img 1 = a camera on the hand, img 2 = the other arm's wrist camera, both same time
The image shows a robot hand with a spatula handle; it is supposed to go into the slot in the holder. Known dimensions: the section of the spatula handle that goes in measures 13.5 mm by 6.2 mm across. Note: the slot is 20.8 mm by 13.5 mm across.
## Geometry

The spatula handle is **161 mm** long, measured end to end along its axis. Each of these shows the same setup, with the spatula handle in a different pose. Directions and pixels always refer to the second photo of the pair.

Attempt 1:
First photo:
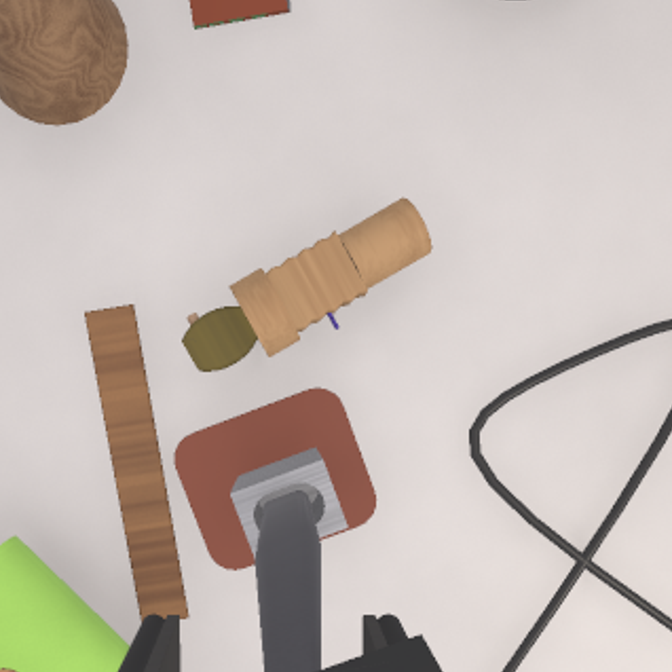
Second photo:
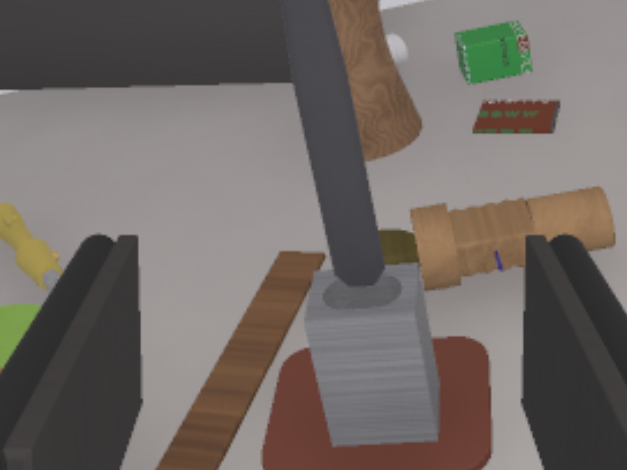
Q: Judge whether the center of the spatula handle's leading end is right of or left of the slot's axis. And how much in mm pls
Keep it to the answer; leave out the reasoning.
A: 0.5 mm right
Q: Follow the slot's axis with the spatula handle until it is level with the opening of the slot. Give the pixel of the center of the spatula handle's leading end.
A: x=363, y=286

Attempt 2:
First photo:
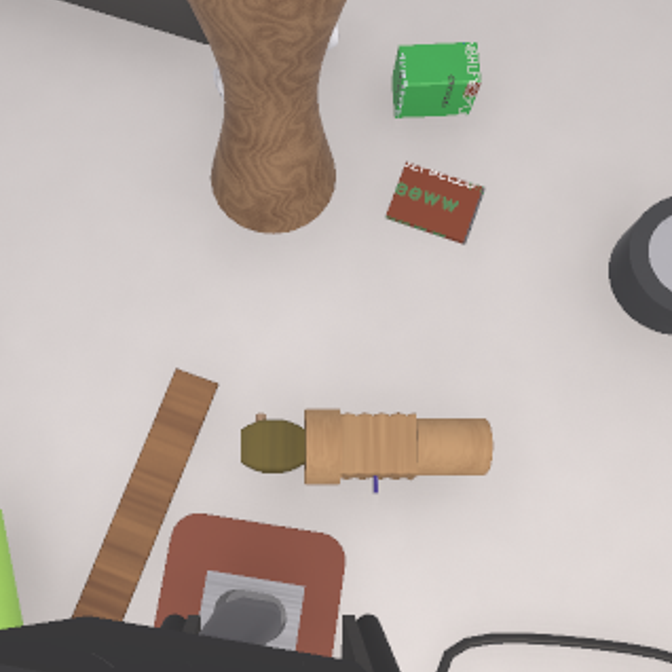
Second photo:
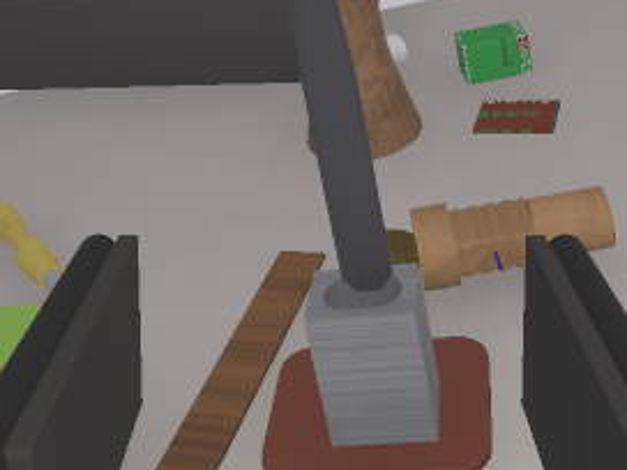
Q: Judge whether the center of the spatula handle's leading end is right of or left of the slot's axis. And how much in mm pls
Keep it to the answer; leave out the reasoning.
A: 2.1 mm right
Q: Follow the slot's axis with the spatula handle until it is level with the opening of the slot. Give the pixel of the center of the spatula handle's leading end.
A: x=369, y=287

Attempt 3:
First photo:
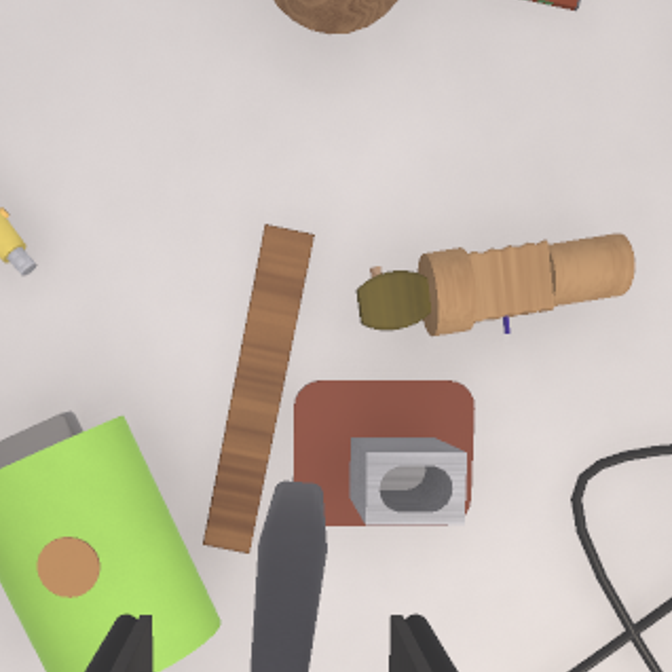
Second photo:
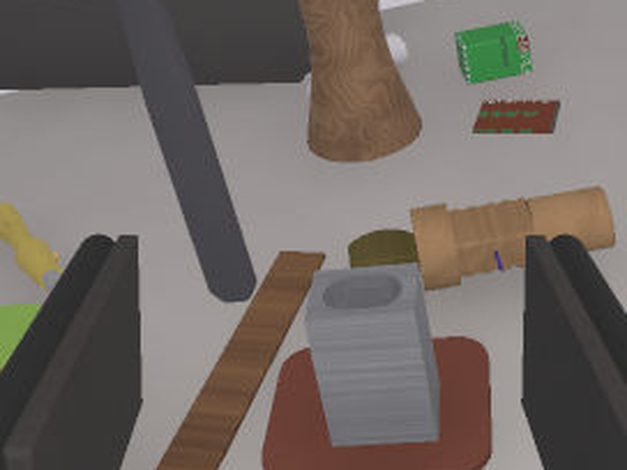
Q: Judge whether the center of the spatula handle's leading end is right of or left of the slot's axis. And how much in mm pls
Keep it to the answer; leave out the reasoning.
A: 32.1 mm left
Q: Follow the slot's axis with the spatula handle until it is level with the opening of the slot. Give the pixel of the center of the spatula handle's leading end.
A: x=238, y=301
